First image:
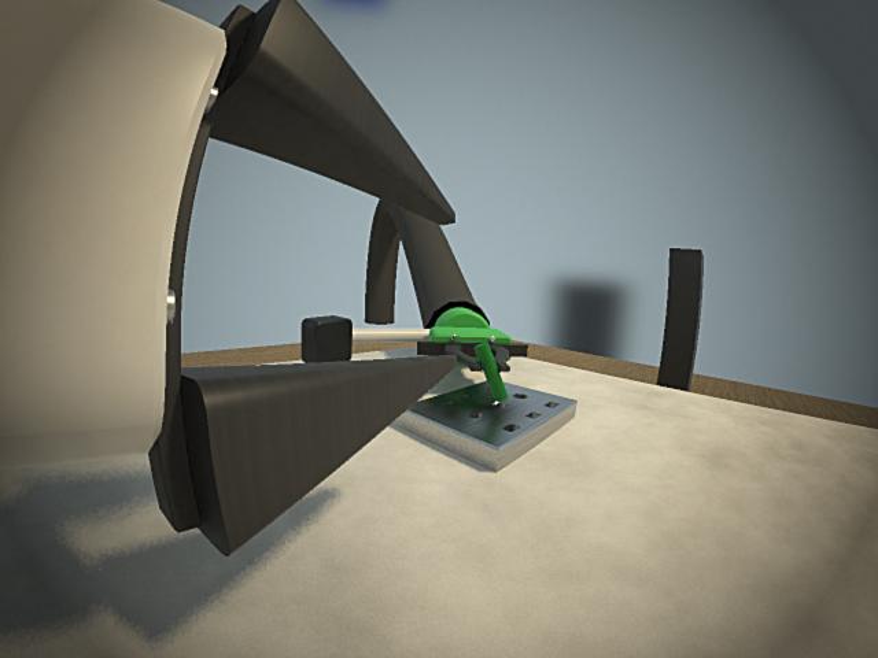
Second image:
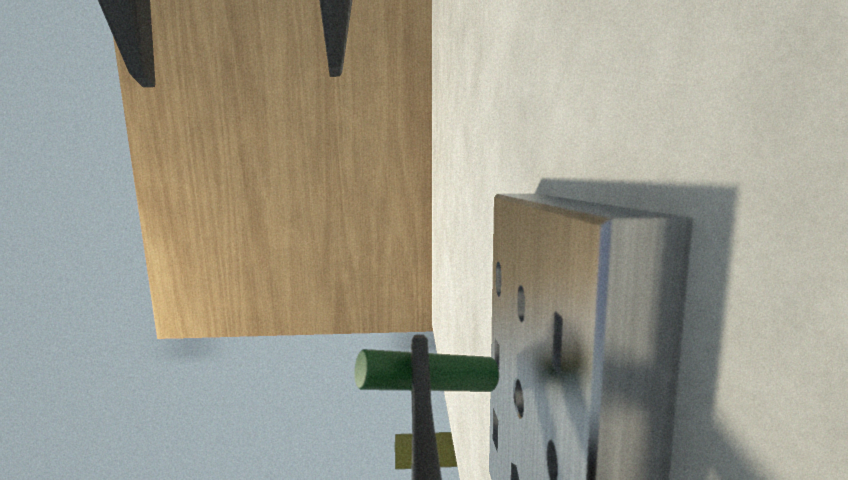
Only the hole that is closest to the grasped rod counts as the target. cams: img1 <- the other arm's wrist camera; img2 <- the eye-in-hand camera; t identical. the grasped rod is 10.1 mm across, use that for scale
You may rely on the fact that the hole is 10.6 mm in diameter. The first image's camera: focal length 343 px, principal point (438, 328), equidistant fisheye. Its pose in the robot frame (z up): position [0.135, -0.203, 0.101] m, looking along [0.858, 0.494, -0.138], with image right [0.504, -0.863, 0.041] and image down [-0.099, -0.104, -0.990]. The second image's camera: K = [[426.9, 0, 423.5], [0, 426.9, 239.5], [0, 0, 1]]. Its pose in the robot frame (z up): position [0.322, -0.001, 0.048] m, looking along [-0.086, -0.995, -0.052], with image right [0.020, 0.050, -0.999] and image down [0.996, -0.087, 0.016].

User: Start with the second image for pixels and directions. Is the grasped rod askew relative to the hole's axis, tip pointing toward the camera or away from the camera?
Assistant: away
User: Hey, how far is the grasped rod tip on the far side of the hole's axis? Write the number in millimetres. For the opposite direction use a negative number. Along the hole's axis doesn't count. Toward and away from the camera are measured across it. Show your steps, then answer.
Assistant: The second image: tip at (490, 374), hole at (518, 397)
The first image: tip at (501, 398), hole at (500, 405)
Let g be the gap along the axis, d the offset away from the second image's camera, and s the offset downward in the second image
s ≈ -6.9 mm
In the second image it looks 7.5 mm out along the axis: 0.97 g + 0.25 d + 0.01 s = 7.5
In the first image it looks 0.8 mm across the axis (right is positive): 1.0 d + 0.08 s = 0.8
Solving: g = 7.5 mm, d = 1.4 mm
Final answer: 1.4
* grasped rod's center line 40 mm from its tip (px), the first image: (480, 346)
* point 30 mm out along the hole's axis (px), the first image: (503, 365)
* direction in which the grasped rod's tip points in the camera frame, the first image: [0.38, 0.92, 0.05]
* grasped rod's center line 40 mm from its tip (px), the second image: (363, 369)
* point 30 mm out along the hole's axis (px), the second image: (415, 401)
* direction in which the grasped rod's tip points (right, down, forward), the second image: [0.88, 0.17, 0.43]
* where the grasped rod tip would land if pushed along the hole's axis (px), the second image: (514, 373)
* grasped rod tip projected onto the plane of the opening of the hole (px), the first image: (500, 408)
